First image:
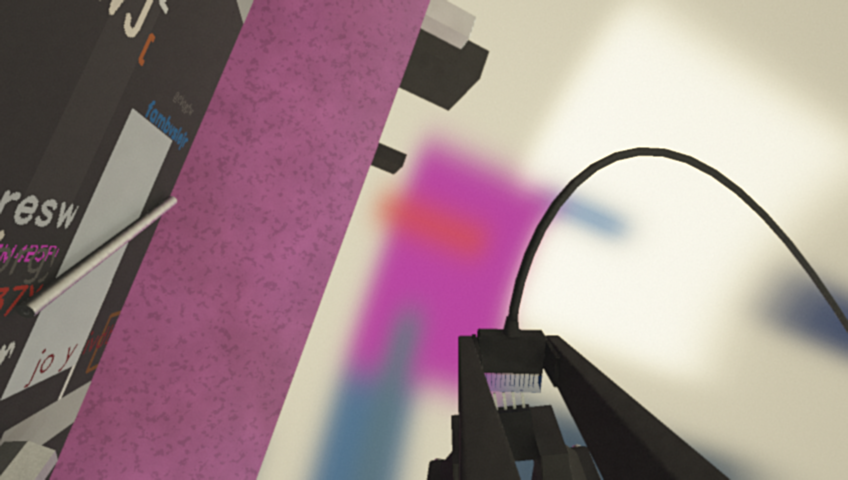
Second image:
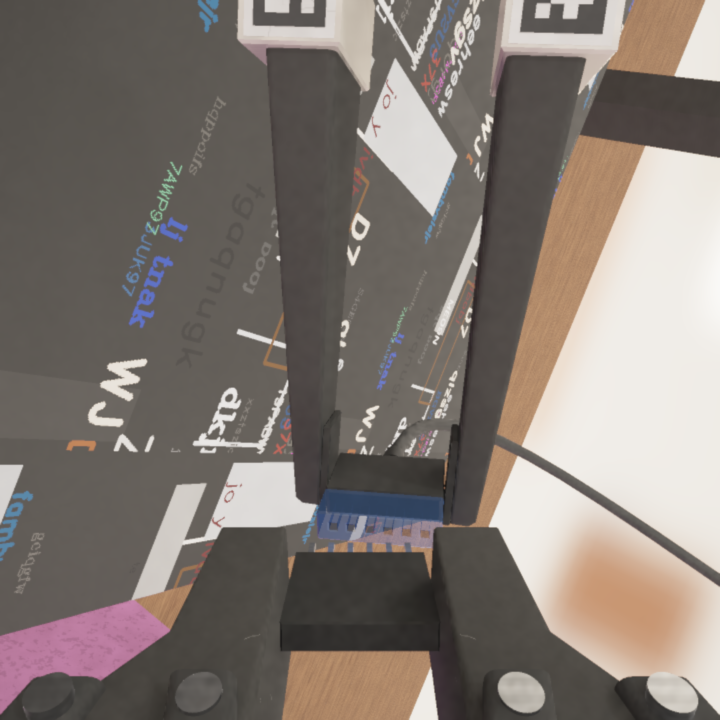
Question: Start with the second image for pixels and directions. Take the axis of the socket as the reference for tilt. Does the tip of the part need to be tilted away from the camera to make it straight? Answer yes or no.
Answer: no

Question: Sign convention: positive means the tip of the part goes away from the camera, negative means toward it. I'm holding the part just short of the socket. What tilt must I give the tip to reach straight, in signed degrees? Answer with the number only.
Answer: -14

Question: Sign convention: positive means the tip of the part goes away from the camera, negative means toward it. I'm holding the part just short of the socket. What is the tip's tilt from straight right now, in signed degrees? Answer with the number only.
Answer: 14

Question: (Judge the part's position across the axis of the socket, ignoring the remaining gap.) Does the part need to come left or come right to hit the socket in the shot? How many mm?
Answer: Right, 2.7 mm

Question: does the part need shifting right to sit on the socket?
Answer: yes

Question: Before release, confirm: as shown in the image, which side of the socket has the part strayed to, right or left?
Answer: Left

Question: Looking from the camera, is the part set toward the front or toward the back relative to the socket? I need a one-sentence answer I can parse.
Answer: It is set toward the back.

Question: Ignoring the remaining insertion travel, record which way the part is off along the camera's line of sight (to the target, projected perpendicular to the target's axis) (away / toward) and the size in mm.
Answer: Away, 1.4 mm

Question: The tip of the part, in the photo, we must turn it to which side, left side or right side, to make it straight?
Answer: right

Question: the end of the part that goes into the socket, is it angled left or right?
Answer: left
